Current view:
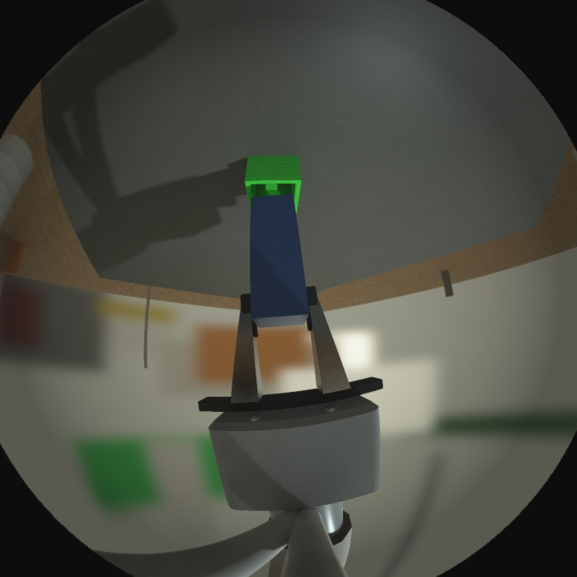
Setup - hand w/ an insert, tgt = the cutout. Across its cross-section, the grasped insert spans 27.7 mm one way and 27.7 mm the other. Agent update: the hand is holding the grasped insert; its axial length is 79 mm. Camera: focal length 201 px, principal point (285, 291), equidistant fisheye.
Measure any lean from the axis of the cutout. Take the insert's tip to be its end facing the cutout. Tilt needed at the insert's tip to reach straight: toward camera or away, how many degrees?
Toward, 5.5°
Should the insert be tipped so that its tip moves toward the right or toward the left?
Its tip should move toward the right.
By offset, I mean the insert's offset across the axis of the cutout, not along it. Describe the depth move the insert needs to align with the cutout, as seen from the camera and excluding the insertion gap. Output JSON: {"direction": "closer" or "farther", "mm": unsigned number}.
{"direction": "farther", "mm": 4.0}
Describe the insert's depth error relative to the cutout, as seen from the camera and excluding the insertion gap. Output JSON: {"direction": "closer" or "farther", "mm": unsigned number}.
{"direction": "closer", "mm": 4.0}
